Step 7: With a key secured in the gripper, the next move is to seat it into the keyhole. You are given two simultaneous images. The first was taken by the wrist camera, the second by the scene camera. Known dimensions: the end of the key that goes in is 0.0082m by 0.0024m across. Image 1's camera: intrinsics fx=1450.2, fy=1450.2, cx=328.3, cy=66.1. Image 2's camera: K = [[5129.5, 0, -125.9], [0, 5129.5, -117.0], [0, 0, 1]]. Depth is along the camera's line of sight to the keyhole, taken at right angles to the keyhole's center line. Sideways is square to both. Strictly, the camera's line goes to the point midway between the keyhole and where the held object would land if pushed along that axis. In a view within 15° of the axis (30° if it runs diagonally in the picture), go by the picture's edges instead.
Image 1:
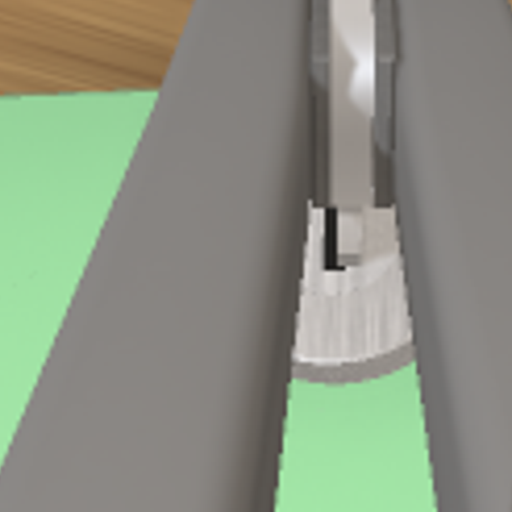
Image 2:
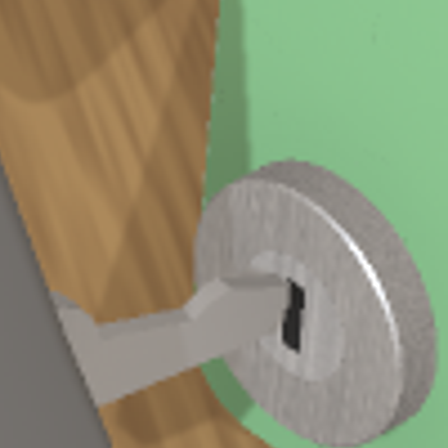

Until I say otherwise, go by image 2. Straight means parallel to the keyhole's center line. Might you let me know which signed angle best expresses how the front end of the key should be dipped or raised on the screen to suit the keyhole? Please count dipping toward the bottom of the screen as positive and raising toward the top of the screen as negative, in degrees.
-5.2°
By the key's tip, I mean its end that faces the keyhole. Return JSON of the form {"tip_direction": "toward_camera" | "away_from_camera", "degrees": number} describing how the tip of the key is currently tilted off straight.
{"tip_direction": "toward_camera", "degrees": 4.4}
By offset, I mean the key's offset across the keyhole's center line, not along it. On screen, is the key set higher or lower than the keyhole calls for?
higher
